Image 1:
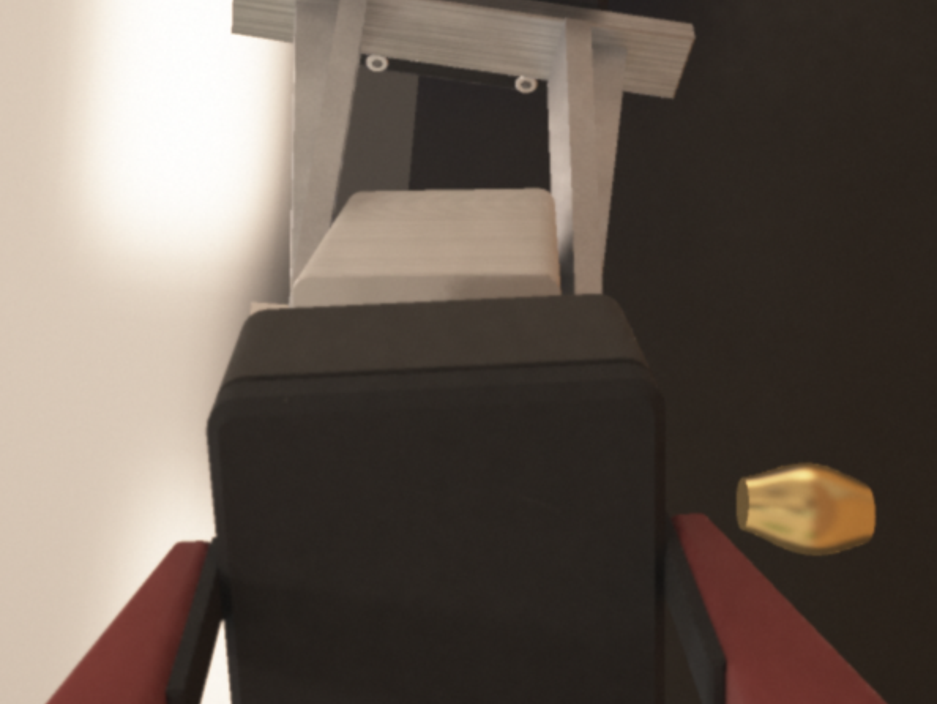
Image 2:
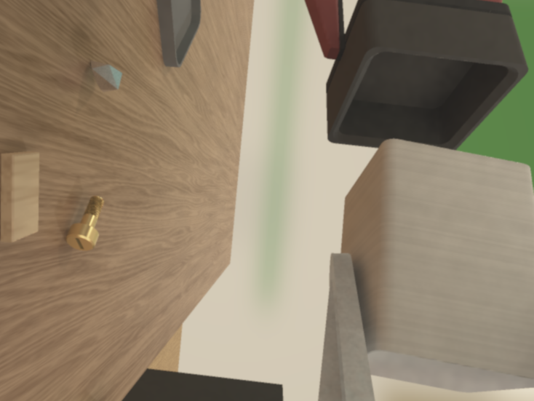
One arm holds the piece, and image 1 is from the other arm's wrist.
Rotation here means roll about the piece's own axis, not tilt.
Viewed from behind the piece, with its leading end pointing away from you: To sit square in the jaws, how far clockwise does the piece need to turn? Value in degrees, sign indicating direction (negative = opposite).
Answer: -10

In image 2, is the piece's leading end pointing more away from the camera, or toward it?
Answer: Away
